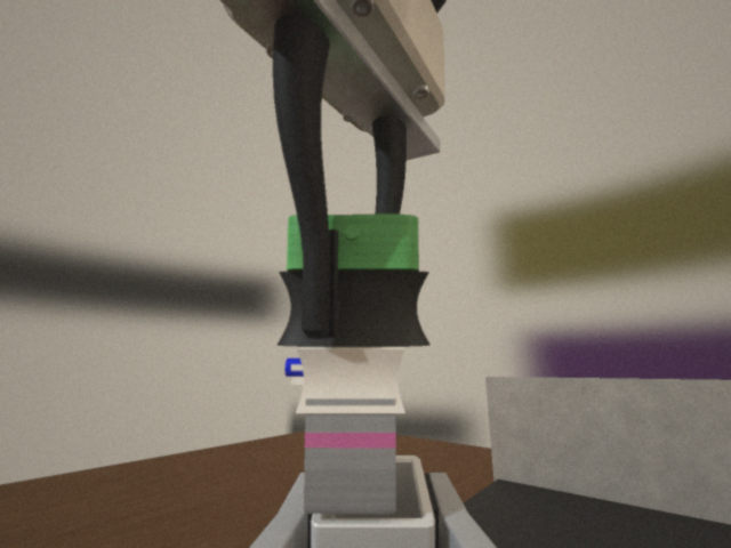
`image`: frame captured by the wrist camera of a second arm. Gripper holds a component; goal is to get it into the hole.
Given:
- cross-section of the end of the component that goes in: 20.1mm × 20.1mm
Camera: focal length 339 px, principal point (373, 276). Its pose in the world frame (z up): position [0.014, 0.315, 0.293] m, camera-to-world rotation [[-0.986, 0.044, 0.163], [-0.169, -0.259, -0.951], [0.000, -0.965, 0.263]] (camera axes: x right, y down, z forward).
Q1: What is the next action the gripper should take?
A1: Tilt the component's back end 8° towards the camera, pivoting on its tip. Shift the component 5.2 mm right and 4.3 mm away from the camera. Then guide it straight in.

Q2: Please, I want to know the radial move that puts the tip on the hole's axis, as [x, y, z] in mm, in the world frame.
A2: [-4.2, -5.1, 1.3]

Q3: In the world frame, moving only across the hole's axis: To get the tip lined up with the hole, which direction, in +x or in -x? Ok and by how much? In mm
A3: 4.2 mm -x

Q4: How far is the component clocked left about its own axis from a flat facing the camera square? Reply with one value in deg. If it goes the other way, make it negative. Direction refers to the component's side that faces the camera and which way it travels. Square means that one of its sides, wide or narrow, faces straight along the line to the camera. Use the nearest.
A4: 3

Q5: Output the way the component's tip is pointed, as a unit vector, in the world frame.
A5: [0.03, -0.16, -0.99]

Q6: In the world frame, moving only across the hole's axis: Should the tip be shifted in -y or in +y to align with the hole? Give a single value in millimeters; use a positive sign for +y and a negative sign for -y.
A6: -5.1

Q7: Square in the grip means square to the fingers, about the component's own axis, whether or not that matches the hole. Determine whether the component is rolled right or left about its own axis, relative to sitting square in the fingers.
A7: right
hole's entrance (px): (373, 484)
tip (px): (352, 490)
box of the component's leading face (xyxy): [306, 472, 393, 513]
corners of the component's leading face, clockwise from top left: (320, 472), (389, 472), (393, 513), (306, 513)
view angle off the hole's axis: 57°
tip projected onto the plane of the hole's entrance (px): (352, 496)
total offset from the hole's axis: 6.7 mm
